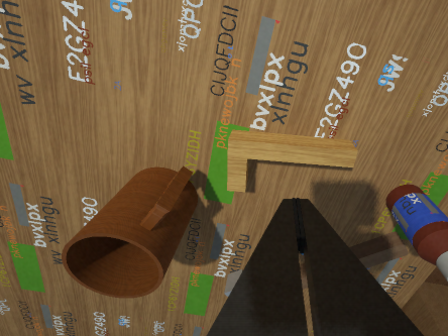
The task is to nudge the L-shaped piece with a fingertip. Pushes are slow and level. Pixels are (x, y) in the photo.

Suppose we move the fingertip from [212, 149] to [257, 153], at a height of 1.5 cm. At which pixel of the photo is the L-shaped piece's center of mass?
[278, 153]

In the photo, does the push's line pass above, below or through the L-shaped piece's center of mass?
Through it

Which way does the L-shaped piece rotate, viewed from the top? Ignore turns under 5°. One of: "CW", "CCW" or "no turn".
no turn
